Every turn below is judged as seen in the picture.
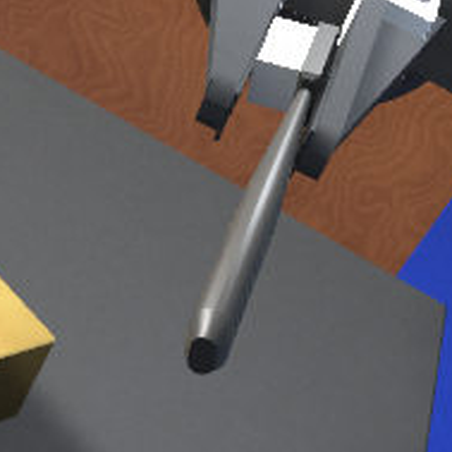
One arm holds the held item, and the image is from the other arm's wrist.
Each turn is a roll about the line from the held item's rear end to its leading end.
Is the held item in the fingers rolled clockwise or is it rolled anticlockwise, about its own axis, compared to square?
anticlockwise
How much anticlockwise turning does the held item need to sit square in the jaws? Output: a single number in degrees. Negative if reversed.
-12
